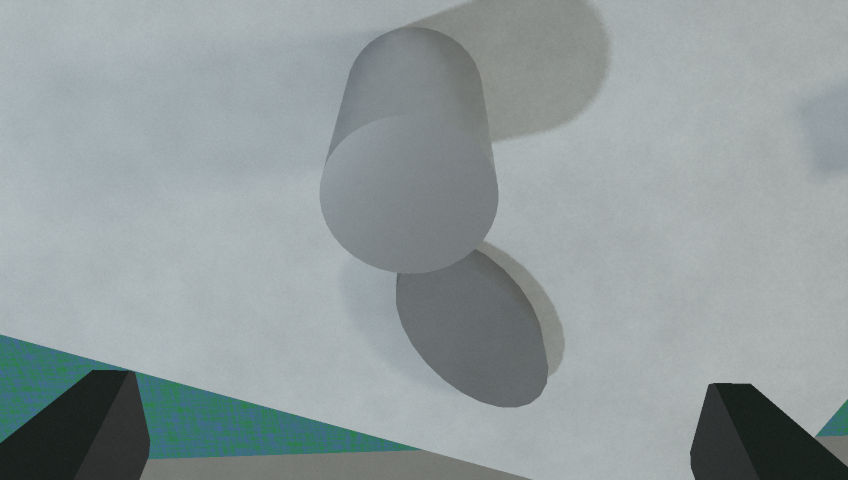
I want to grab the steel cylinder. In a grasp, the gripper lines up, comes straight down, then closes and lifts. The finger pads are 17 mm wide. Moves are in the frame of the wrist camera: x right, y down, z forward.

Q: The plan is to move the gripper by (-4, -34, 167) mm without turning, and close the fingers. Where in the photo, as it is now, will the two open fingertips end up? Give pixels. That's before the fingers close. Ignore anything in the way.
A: (297, 216) and (528, 221)

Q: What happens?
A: It slips out of the fingers as they lift.

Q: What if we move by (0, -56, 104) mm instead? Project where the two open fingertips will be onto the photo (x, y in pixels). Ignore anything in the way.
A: (274, 132) and (570, 138)
